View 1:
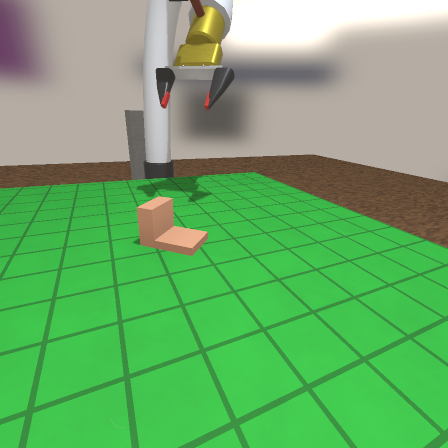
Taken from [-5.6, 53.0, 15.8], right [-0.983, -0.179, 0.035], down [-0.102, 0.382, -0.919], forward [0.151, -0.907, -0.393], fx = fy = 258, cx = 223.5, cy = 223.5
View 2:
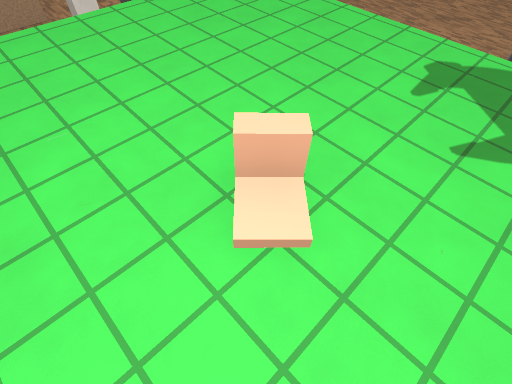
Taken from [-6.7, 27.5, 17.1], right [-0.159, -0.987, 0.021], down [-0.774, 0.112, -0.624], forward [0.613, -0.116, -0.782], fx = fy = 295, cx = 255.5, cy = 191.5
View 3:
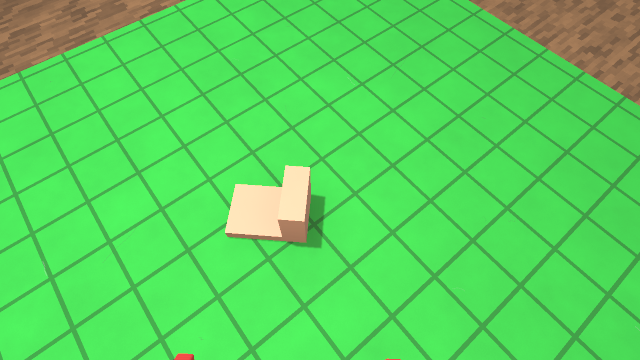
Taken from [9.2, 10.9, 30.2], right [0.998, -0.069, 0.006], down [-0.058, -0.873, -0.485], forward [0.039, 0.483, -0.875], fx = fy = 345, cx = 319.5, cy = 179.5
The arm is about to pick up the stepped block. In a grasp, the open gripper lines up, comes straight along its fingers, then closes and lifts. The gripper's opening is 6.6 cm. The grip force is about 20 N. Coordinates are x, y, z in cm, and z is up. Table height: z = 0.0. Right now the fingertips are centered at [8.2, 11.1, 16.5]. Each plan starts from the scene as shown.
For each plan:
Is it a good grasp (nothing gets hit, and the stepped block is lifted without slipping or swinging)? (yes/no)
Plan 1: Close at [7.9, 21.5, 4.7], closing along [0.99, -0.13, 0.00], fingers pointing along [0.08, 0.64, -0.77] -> yes
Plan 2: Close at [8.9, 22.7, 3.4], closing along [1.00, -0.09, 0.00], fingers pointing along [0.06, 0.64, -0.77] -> yes
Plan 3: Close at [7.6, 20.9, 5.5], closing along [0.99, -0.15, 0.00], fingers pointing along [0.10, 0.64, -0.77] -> no
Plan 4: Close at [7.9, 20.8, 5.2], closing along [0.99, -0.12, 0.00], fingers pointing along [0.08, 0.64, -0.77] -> no
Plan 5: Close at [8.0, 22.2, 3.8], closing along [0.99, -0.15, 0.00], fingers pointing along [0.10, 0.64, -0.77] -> yes
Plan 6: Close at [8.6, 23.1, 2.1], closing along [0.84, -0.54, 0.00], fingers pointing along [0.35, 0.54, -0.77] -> yes
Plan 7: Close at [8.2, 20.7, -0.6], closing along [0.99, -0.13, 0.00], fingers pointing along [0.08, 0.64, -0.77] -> no
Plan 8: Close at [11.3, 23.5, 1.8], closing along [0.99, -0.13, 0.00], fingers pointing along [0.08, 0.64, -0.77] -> no
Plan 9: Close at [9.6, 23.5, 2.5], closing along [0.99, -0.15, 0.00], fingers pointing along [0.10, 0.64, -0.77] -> yes
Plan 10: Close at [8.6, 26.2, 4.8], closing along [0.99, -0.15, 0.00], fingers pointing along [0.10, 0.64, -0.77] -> yes
